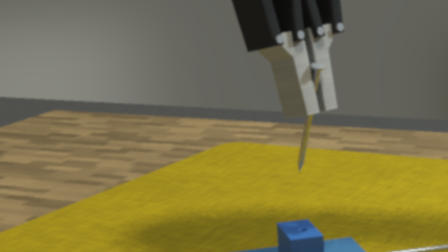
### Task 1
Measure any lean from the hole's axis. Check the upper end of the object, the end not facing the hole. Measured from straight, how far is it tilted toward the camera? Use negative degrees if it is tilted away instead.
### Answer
12.1°

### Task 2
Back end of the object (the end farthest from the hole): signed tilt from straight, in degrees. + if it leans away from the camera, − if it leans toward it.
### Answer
-12.1°

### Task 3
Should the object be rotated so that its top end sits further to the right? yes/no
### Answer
no

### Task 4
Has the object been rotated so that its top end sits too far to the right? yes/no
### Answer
yes

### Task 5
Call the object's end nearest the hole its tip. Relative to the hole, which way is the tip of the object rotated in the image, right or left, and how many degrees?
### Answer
Left, 11.9 degrees
